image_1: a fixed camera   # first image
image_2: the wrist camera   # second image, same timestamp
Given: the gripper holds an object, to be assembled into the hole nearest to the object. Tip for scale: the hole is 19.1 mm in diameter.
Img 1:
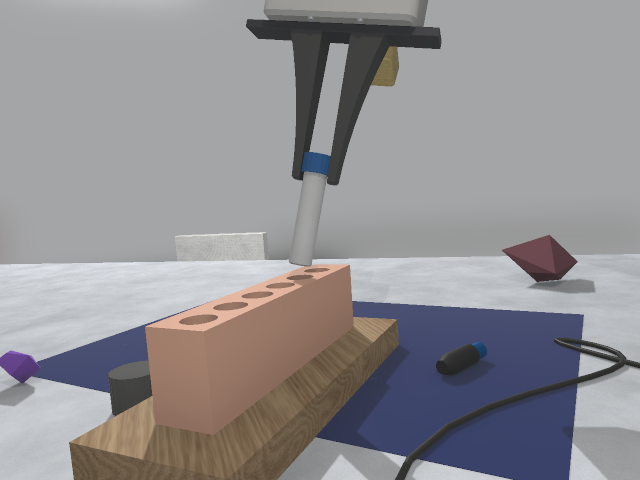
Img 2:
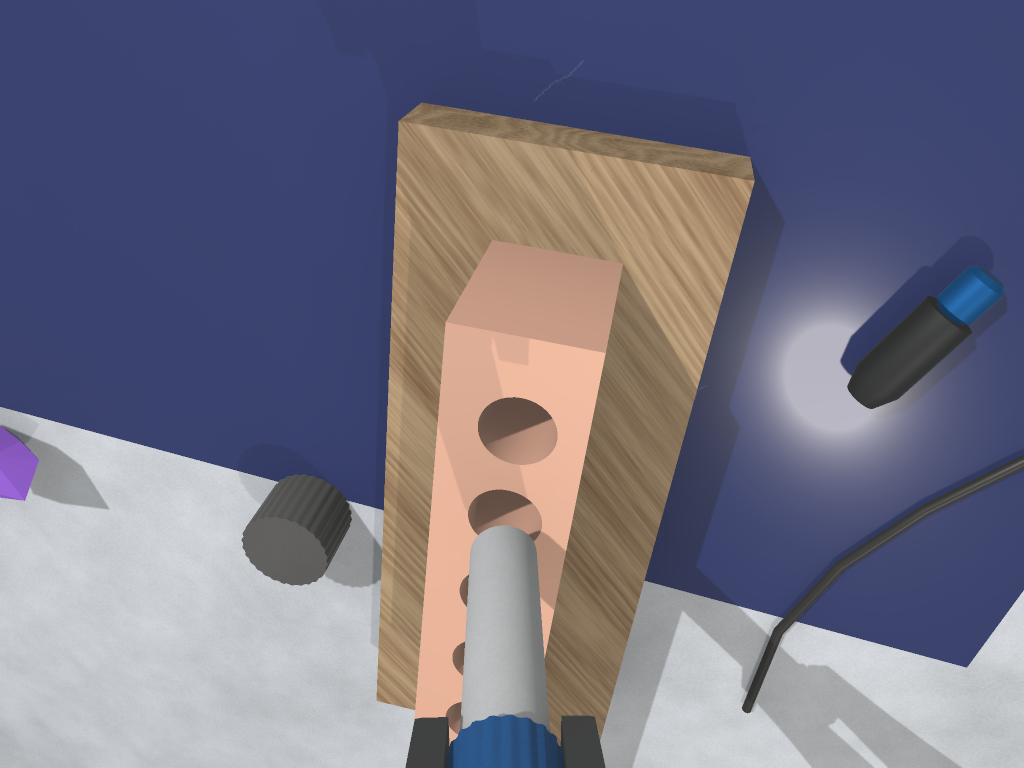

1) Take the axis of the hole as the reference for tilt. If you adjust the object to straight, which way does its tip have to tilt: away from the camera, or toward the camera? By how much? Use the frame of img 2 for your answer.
Toward the camera, 11 degrees

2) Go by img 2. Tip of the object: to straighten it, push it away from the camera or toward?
Toward

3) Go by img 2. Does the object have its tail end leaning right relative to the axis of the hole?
Yes

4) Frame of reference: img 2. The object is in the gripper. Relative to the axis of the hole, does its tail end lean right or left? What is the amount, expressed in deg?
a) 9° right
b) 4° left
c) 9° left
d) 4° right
a

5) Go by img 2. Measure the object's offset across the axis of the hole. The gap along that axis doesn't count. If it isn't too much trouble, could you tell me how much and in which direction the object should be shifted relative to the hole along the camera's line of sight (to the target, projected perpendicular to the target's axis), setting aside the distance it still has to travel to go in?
1.8 mm toward the camera
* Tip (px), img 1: (299, 264)
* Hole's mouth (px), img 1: (299, 277)
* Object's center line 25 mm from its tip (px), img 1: (306, 229)
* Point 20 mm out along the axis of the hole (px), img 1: (297, 249)
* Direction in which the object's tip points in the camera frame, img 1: [-0.17, 0.98, 0.02]
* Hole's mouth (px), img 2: (504, 519)
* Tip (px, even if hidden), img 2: (503, 551)
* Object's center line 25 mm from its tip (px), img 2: (503, 617)
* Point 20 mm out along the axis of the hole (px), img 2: (488, 575)
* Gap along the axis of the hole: 0.92 cm
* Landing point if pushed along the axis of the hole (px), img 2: (510, 526)
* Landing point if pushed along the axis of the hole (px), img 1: (300, 277)
